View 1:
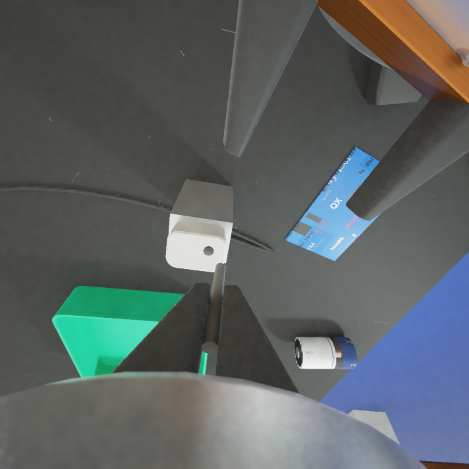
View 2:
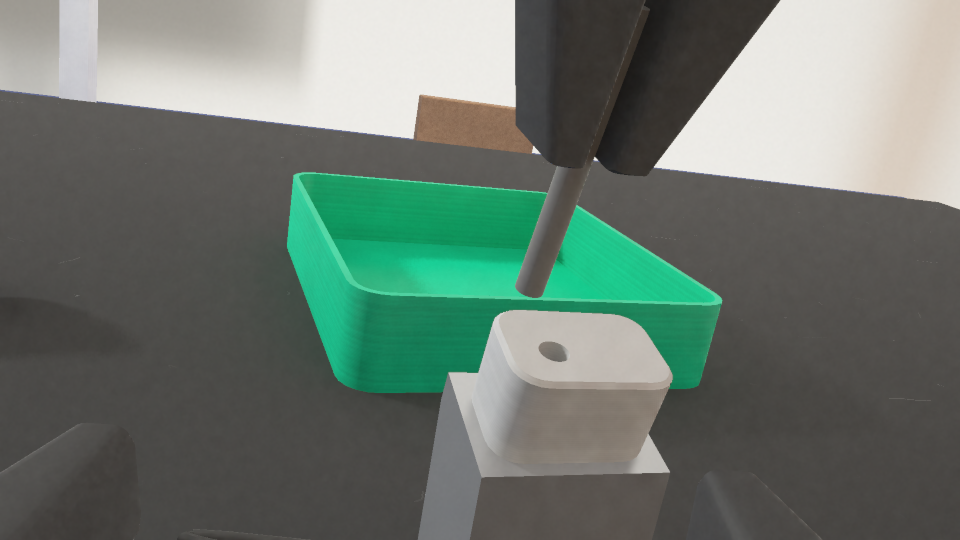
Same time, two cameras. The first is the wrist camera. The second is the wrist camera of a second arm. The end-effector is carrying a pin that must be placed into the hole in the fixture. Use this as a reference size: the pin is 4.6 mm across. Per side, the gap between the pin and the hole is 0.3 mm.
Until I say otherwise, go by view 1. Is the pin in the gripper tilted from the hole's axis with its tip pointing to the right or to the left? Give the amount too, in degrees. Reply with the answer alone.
3.2 deg right
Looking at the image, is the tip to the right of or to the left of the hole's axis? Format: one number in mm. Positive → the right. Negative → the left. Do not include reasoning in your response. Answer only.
6
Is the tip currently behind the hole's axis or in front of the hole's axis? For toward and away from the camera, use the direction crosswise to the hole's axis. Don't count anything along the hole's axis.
Behind
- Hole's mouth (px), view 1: (208, 251)
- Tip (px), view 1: (220, 267)
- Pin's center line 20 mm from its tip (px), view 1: (217, 293)
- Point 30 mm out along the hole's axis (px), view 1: (203, 285)
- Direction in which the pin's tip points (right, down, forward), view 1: [0.01, -0.36, 0.93]
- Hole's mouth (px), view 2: (554, 351)
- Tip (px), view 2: (529, 289)
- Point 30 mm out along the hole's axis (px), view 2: (610, 190)
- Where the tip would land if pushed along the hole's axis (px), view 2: (513, 340)
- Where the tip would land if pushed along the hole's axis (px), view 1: (220, 257)
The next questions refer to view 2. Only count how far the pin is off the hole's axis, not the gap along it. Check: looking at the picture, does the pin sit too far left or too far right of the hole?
Too far left
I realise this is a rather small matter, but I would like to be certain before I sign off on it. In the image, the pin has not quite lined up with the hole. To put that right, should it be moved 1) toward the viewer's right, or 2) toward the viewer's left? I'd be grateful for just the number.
1
